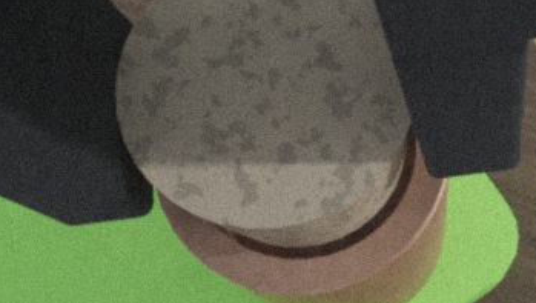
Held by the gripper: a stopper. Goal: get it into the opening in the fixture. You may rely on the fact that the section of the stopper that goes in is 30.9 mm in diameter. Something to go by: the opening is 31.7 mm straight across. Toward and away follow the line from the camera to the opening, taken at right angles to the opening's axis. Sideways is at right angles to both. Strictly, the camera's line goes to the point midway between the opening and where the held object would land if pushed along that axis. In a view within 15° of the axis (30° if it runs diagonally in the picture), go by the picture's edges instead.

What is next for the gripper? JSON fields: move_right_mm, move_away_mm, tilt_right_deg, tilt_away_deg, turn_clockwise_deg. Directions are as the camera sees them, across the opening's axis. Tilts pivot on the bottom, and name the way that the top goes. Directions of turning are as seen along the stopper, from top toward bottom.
{"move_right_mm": 0.1, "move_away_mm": 0.1, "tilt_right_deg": 0, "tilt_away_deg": 0, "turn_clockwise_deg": 0}
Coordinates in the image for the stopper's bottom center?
(300, 142)
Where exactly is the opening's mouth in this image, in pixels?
(302, 145)
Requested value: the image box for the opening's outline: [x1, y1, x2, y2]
[186, 39, 416, 259]
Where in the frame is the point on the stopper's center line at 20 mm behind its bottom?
(273, 91)
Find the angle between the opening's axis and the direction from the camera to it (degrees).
19 deg
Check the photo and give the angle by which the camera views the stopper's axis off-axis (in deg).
19 deg
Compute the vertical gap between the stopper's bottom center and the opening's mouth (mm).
2 mm
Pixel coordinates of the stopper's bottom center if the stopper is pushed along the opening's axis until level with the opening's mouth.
(302, 146)
